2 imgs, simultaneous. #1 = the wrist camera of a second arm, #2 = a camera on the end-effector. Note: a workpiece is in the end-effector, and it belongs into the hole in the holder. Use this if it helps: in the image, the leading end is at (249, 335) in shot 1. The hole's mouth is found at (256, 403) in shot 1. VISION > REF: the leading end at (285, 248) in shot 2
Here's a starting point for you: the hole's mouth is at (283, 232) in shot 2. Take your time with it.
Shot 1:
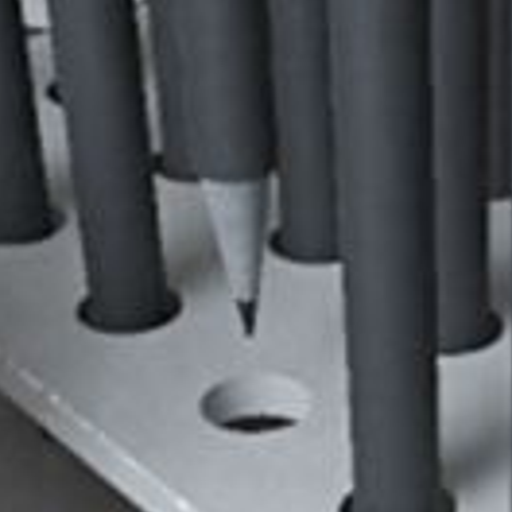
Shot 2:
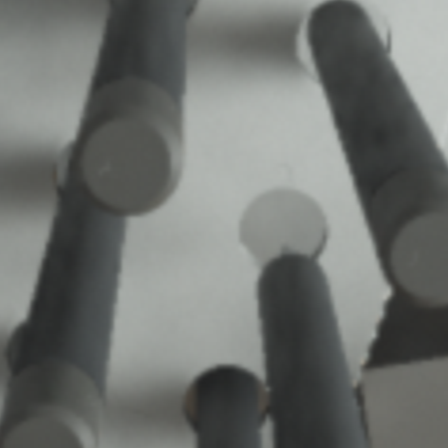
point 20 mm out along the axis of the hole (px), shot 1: (242, 240)
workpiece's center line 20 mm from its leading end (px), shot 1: (235, 164)
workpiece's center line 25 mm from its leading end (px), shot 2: (294, 298)
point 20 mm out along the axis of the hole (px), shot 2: (289, 269)
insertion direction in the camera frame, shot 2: [0.00, -0.43, 0.90]
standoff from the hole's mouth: 0.0086 m
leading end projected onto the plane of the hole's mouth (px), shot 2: (283, 233)
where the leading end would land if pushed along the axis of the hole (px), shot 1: (255, 403)
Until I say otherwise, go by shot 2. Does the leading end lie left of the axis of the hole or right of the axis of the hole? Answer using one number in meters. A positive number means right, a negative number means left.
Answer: 0.0000
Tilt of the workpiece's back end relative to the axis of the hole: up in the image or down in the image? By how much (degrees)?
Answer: 0°
